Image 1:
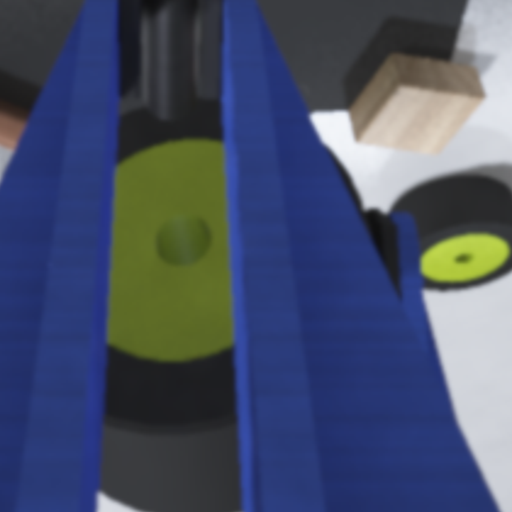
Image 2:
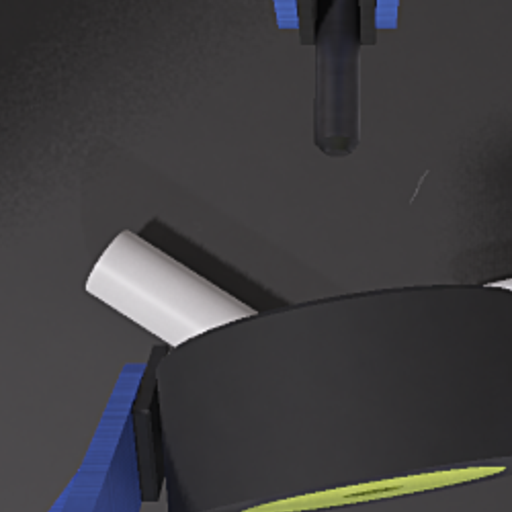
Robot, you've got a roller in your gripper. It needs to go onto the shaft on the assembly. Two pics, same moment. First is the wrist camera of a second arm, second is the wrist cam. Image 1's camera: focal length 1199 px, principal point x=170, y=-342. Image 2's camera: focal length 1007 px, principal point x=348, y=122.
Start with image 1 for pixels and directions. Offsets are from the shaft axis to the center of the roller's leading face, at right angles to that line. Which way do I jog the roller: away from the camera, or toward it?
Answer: away

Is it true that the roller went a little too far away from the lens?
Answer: No

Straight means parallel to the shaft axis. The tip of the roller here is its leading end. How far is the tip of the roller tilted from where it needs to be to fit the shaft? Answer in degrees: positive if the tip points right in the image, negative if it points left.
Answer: -9°

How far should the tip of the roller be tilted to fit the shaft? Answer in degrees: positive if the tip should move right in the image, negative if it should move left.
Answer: +9°

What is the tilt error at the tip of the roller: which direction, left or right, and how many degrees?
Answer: Left, 9°

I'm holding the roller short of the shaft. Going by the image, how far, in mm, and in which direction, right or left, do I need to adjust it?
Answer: 1.9 mm, left

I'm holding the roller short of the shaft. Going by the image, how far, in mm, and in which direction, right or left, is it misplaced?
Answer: 1.9 mm, right

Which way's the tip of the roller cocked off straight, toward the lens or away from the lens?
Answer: Away
